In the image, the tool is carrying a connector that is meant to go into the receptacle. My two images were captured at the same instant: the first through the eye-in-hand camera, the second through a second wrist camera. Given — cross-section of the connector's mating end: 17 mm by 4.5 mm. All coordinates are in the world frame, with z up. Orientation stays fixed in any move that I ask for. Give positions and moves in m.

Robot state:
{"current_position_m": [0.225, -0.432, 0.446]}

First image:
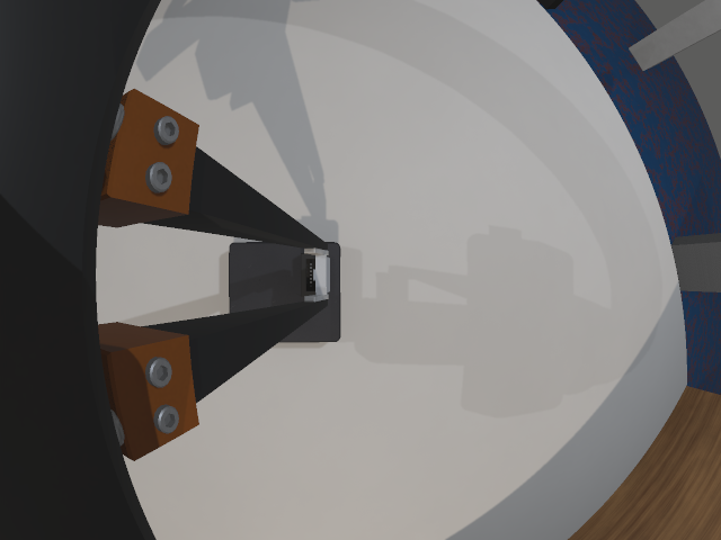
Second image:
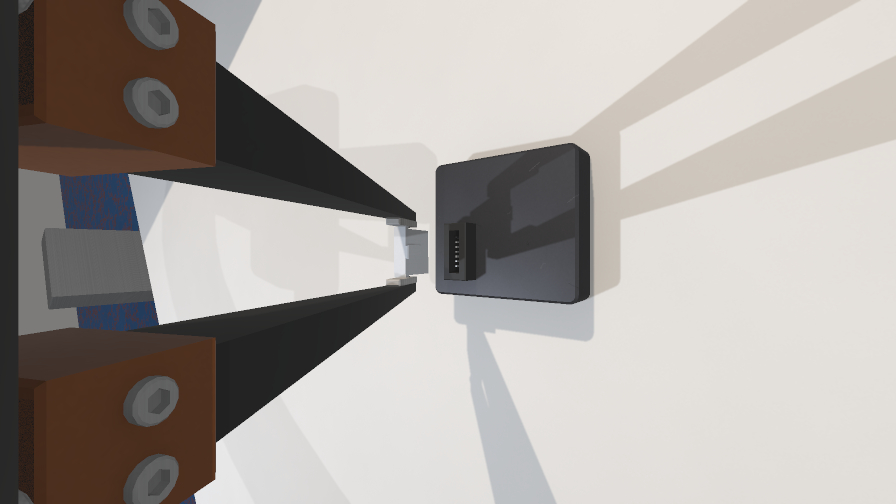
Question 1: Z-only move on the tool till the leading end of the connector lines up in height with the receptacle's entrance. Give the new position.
[0.225, -0.432, 0.436]
